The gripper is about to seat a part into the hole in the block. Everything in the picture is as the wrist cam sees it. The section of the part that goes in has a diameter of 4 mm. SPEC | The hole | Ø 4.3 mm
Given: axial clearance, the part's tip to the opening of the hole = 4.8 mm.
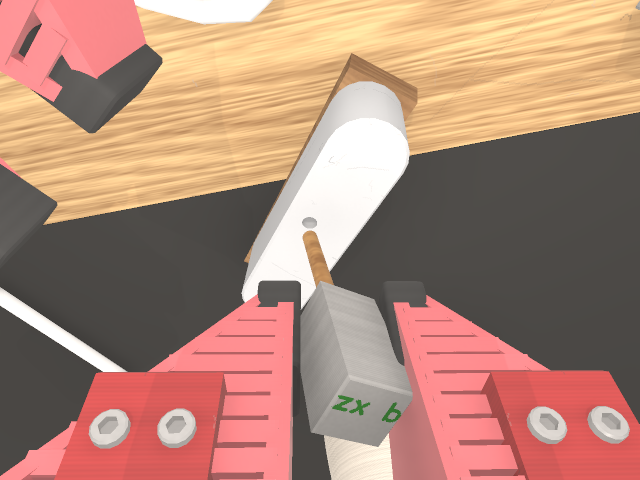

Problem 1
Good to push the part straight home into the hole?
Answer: No. Swing the part's tail end 11 degrees to the left and 16 degrees further from the camera, pivoting on its leading end. Move the part 0.0010 m nearer to the camera. Then push it straight in.
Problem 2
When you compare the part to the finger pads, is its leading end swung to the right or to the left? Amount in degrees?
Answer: left, 7 degrees
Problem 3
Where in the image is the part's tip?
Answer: (309, 237)
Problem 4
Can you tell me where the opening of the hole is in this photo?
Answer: (309, 222)
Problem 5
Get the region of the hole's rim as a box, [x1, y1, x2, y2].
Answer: [302, 217, 317, 228]
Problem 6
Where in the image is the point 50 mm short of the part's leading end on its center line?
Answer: (348, 362)
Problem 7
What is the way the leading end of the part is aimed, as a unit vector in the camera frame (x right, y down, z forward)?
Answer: [-0.16, -0.45, 0.88]
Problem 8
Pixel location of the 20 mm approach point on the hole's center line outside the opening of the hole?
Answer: (304, 274)
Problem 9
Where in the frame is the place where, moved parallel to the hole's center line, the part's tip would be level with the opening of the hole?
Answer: (311, 225)
